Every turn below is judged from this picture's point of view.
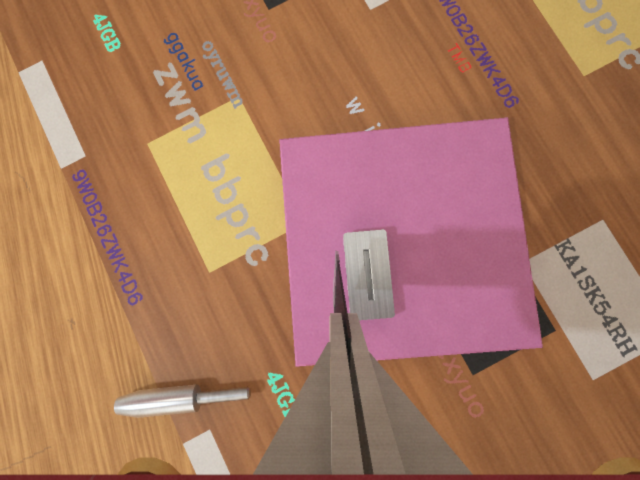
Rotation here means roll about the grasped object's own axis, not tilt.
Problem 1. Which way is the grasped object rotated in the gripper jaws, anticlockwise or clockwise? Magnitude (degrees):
2 degrees clockwise
